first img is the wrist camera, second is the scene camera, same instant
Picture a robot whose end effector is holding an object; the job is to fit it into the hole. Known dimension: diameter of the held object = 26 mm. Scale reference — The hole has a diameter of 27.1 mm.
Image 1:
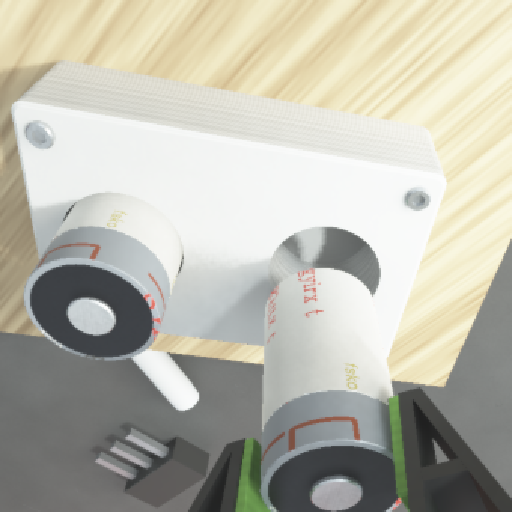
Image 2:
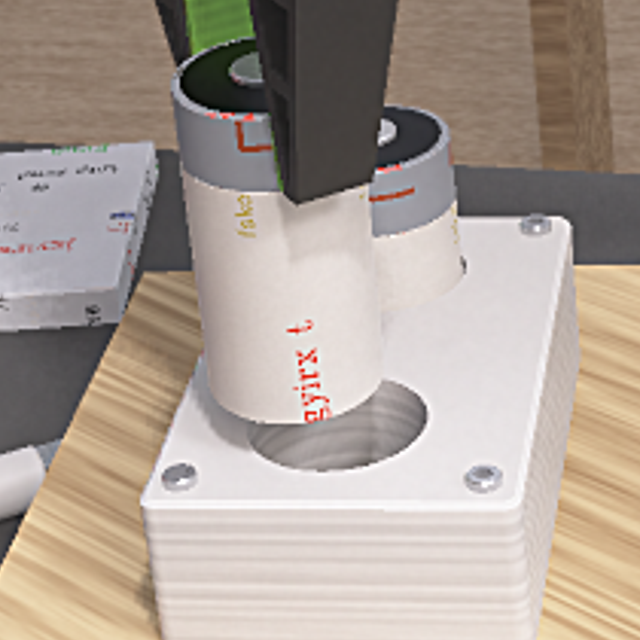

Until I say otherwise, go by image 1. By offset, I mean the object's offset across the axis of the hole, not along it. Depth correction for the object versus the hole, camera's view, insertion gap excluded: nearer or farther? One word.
nearer
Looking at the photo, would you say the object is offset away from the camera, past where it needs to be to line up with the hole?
Yes
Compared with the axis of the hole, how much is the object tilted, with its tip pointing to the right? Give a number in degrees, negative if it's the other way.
-3.3
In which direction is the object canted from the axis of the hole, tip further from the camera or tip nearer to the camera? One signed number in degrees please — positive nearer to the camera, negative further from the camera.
-1.2
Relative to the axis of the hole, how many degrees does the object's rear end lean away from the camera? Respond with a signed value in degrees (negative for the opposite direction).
-1.2
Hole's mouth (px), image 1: (324, 276)
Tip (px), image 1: (320, 313)
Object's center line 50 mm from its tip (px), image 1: (335, 490)
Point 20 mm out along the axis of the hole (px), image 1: (324, 330)
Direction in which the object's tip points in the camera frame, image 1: [-0.07, -0.67, 0.74]
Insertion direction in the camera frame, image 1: [-0.01, -0.69, 0.73]
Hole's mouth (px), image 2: (337, 422)
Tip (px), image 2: (296, 375)
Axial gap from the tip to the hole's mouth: 7.9 mm
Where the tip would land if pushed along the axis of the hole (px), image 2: (302, 421)
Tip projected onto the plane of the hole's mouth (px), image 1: (320, 293)
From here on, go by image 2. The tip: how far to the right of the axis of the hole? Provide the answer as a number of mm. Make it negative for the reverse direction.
-5.1
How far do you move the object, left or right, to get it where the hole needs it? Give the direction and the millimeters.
5.1 mm right
